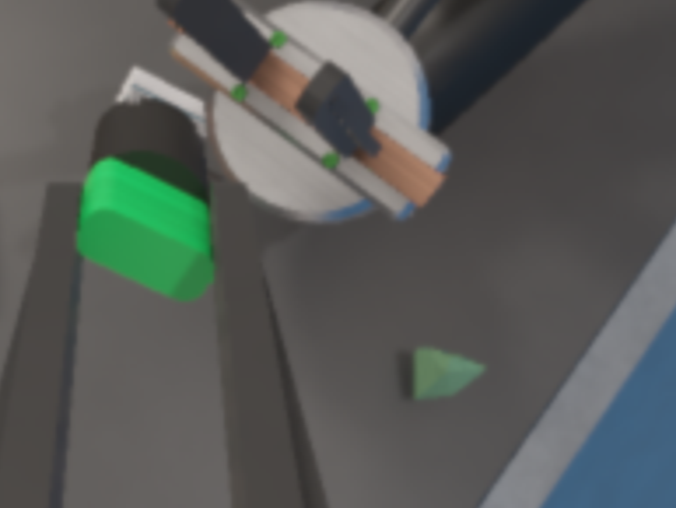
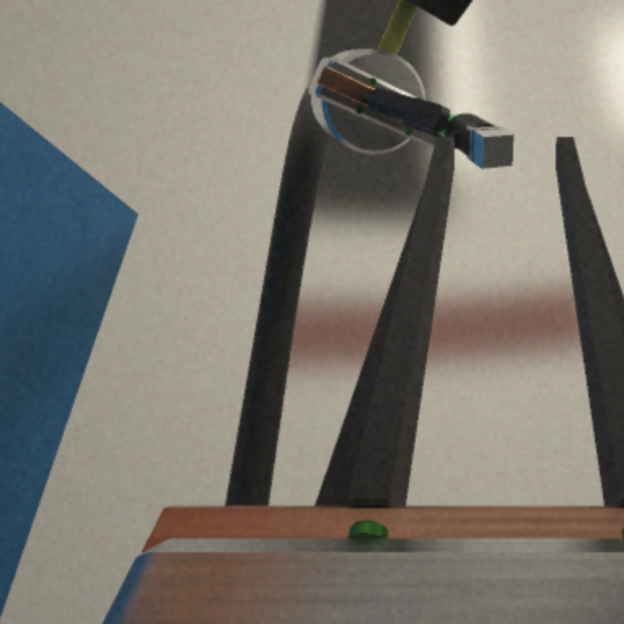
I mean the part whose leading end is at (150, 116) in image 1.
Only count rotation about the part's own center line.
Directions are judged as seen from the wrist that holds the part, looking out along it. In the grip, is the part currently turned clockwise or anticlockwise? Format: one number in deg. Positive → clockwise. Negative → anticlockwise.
28
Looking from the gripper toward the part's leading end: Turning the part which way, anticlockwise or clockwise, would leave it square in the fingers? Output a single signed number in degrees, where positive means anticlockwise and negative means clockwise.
28
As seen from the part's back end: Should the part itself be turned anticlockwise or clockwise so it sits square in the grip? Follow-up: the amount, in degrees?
anticlockwise, 28°
